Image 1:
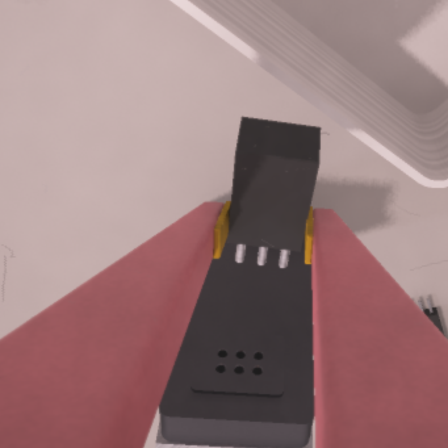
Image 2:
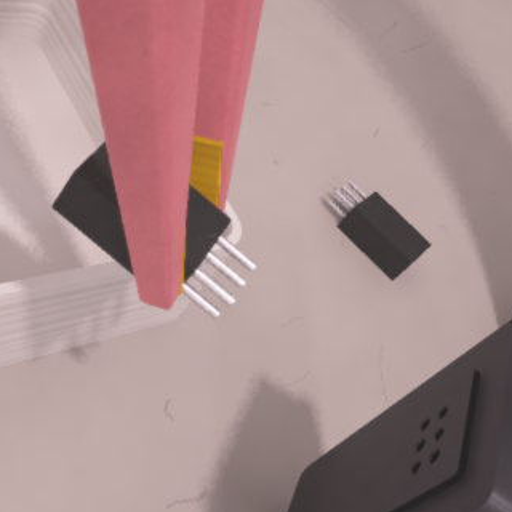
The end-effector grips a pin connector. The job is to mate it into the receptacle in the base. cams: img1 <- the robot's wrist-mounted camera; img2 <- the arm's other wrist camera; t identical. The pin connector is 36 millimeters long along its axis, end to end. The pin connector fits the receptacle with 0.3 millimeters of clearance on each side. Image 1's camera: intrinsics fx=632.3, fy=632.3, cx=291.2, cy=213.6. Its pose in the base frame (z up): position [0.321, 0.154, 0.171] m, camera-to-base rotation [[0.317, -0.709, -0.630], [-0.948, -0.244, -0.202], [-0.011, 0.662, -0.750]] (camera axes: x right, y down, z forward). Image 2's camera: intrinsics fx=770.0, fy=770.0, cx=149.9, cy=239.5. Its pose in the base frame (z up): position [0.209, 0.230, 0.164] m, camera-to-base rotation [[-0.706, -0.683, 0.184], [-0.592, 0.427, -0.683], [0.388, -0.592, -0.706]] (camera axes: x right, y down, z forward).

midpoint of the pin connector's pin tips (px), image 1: (262, 253)
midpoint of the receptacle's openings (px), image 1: (239, 361)
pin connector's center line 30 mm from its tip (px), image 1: (276, 159)
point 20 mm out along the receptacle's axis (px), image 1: (242, 316)
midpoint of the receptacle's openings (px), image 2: (428, 439)
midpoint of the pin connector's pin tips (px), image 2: (235, 291)
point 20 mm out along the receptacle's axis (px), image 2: (335, 375)
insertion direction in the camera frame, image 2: [0.82, 0.57, -0.02]
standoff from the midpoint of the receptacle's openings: 43 mm
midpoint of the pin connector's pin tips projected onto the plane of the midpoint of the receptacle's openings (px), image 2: (430, 425)
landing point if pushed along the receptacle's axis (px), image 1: (253, 361)
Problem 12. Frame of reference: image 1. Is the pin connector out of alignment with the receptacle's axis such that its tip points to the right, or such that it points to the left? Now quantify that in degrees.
left, 2°
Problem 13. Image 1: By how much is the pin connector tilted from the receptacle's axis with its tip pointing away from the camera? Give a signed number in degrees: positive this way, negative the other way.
5
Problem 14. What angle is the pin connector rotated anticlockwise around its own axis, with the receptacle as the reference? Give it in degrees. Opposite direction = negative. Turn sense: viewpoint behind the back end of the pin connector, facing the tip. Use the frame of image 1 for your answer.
-2
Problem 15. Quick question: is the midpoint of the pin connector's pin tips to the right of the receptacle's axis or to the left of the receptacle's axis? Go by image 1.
right
